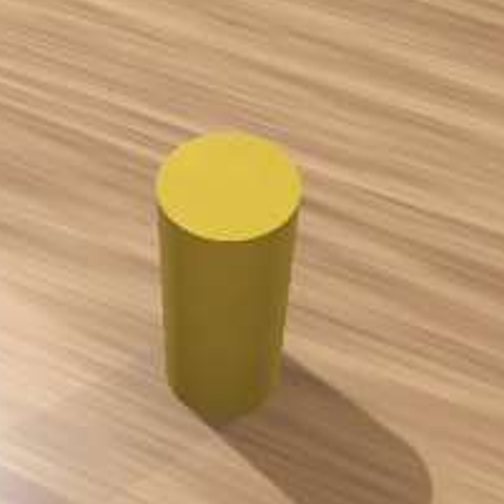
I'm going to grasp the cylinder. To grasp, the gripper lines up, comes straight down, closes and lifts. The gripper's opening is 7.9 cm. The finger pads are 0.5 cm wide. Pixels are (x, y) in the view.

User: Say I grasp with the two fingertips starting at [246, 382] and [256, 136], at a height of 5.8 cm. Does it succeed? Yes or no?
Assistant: Yes
